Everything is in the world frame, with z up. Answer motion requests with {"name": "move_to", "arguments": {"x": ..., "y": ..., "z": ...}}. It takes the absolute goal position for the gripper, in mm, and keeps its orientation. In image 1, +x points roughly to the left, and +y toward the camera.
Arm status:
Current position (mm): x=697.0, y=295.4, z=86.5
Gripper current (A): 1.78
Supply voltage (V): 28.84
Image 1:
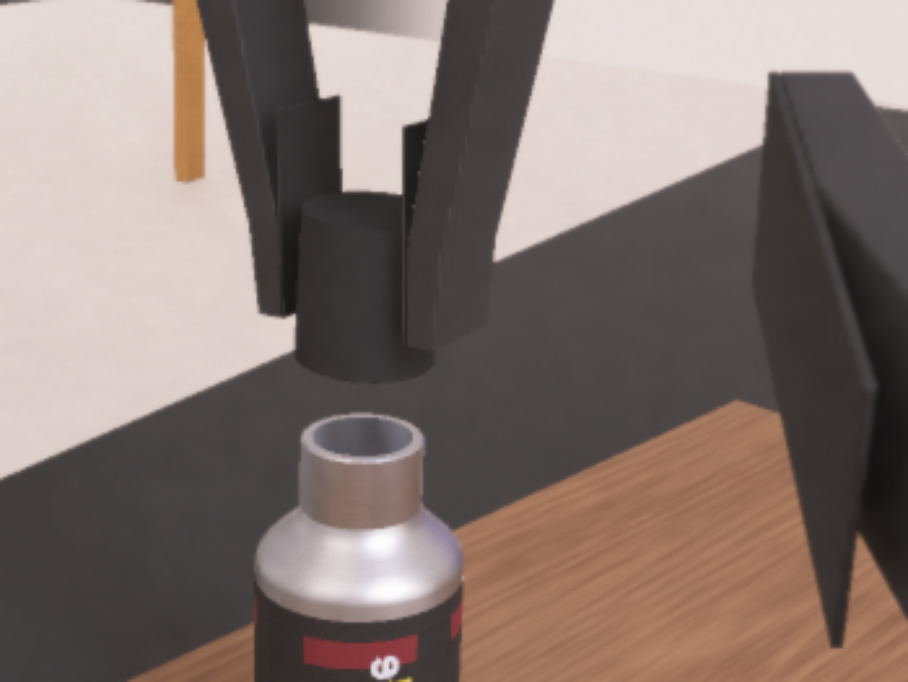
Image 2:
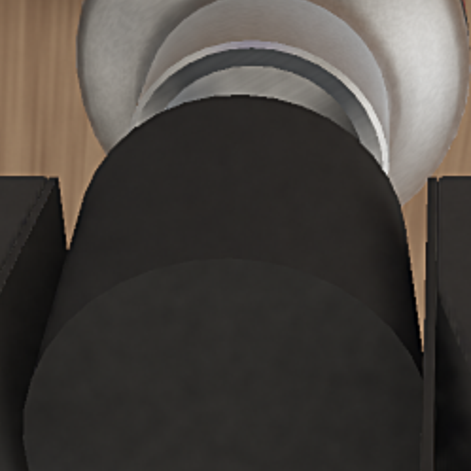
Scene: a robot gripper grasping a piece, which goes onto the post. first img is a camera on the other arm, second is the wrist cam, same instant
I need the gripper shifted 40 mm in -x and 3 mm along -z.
{"name": "move_to", "arguments": {"x": 657.0, "y": 295.4, "z": 83.5}}
